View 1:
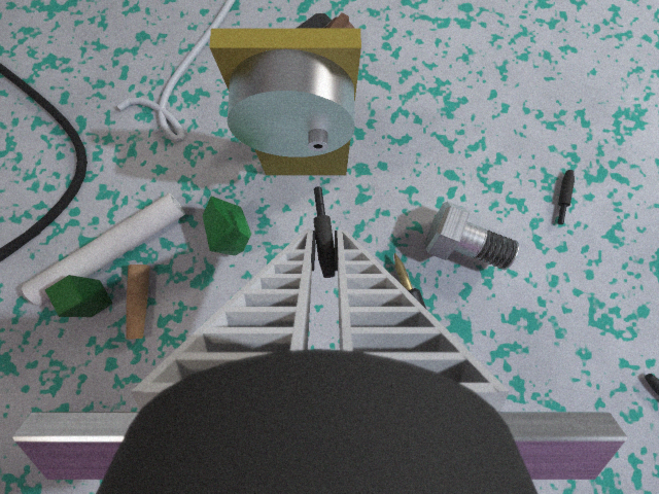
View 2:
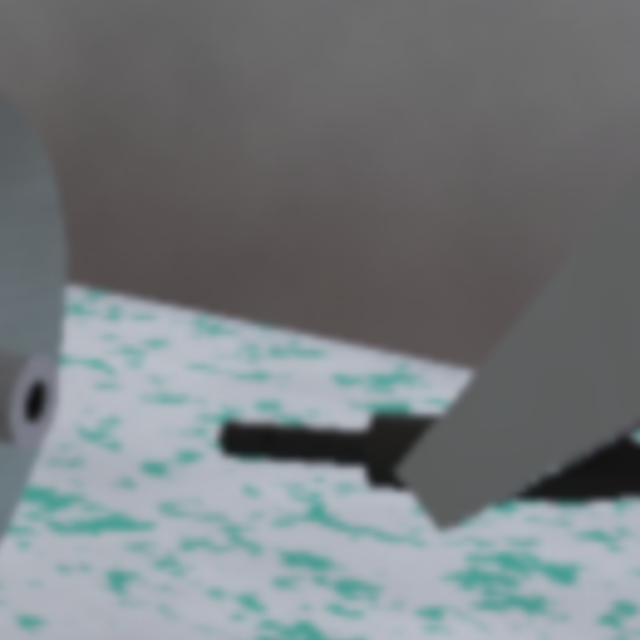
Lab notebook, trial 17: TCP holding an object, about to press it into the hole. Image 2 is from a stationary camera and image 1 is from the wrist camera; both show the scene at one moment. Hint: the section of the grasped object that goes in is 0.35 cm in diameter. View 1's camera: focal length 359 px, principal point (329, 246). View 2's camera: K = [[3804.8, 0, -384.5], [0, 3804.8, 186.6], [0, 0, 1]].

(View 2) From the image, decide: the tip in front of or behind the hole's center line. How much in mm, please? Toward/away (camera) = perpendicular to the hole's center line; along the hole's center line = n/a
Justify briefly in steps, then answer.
View 2: tip at (222, 438), hole at (35, 402)
View 1: tip at (317, 187), hole at (318, 146)
Let g be the gap along the axis, d the offset away from view 2's camera, and s the offset downward in view 2
s ≈ -0.5 mm
In view 2 it looks 16.9 mm out along the axis: 0.89 g + 0.46 d = 16.9
In view 1 it looks -0.1 mm across the axis (right is positive): 0.97 d - 0.22 s = -0.1
Solving: g = 19.1 mm, d = -0.2 mm
So: 0.2 mm in front
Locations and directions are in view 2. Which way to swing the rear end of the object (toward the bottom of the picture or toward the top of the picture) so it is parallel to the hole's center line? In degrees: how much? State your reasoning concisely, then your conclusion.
Tip at (222, 438)
30 mm back along its center line: (556, 463)
If it were straight, that would be at (539, 508)
The difference has a component of 48.0 px toward the top of the picture
At about 11.7 px/mm, that's 48.0 / 11.7 = 4.1 mm
Its rear end leans asin(4.1 / 30) = 8° that way, so its tip points toward the bottom of the picture
So: 8° down
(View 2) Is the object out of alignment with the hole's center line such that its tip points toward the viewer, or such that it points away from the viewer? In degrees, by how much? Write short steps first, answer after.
If it were straight, the object would be seen about 66° from end-on
It's seen about 71° from end-on
Its rear end leans 71 - 66 = 5° away from the viewer, so its tip points toward the viewer
So: 5° toward
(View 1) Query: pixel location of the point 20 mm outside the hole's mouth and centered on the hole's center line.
(317, 190)
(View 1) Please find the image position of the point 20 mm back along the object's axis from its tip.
(323, 232)
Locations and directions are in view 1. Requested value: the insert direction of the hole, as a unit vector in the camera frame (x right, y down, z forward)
[0.00, -0.98, 0.20]
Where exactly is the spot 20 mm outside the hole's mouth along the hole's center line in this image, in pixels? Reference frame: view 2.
(230, 445)
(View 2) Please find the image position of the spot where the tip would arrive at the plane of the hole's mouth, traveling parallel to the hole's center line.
(35, 396)
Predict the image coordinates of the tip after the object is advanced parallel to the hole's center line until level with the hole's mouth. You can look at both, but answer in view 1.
(317, 145)
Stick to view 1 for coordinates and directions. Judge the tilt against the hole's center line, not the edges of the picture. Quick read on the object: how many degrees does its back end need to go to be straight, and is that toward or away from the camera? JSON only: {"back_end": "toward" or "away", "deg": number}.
{"back_end": "away", "deg": 6}
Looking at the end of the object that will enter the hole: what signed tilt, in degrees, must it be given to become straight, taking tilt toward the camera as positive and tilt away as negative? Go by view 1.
6°
